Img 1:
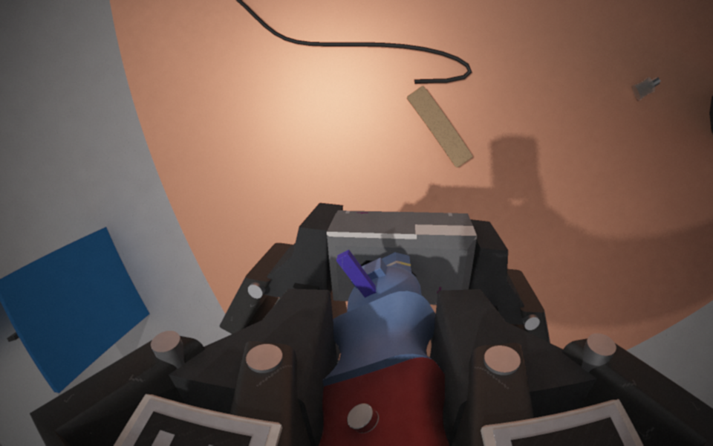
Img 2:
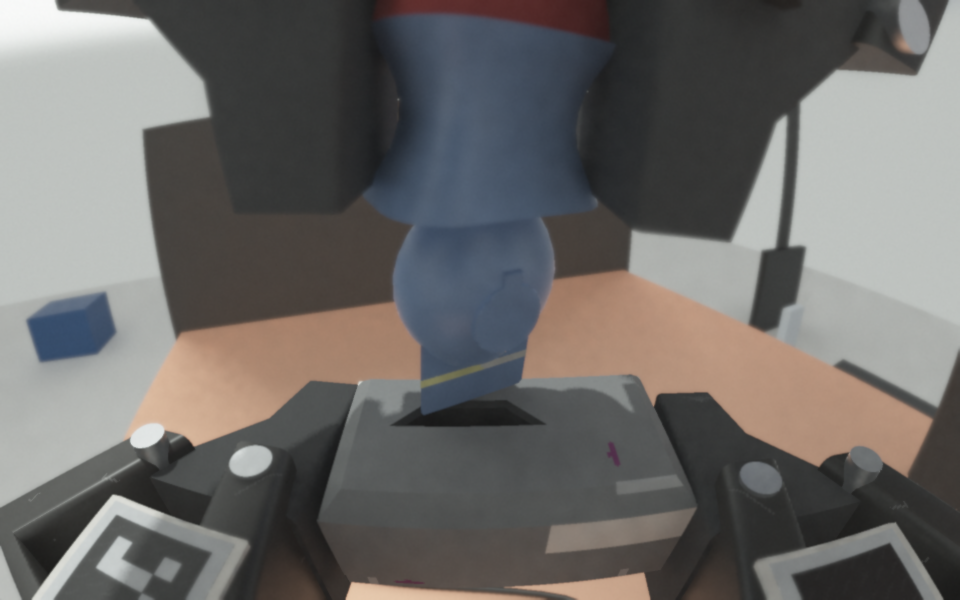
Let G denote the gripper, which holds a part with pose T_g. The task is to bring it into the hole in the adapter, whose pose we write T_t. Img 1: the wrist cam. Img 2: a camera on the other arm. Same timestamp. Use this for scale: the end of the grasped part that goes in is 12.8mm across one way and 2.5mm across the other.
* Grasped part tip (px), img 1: (383, 262)
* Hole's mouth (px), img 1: (383, 268)
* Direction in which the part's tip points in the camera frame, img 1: [0.06, -0.44, 0.89]
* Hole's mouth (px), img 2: (468, 413)
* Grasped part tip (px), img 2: (468, 392)
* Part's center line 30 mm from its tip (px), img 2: (490, 110)
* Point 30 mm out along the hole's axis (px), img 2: (462, 123)
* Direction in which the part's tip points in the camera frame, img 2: [-0.08, 0.87, 0.48]
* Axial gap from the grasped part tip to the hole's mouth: 1.1 mm
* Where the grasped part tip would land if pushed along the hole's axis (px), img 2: (468, 399)
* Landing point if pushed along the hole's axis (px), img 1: (383, 260)

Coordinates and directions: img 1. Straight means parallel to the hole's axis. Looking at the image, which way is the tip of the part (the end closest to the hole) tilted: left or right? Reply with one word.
left

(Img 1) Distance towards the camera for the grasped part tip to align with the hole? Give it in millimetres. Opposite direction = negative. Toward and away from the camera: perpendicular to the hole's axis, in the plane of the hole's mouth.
-2.4

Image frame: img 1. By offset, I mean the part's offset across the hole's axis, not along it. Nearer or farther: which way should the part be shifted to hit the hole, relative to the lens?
Farther

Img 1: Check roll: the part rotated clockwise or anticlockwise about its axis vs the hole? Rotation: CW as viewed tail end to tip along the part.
Anticlockwise

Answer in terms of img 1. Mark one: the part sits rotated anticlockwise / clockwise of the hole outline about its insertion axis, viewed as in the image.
anticlockwise

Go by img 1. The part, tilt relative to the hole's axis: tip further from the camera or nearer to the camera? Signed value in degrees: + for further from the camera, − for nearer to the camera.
-1

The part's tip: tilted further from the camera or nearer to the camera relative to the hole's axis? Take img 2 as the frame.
Further

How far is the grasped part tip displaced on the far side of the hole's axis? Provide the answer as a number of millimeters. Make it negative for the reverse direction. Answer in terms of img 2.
+2.4

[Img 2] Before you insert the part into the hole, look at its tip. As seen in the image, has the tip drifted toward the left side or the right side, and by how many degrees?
The left side, 4 degrees

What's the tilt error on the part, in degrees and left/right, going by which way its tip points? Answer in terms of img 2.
4° left
